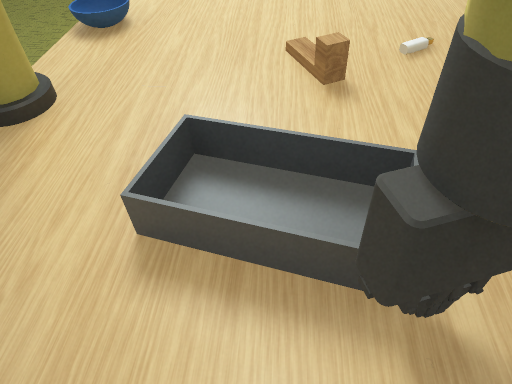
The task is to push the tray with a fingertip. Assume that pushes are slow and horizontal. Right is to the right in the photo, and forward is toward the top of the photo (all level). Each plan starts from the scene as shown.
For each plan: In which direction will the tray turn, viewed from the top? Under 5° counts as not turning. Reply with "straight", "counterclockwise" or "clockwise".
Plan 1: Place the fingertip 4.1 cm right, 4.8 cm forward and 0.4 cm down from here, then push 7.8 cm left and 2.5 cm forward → straight
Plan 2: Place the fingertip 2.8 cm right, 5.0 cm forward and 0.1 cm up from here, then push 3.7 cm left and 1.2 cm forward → straight
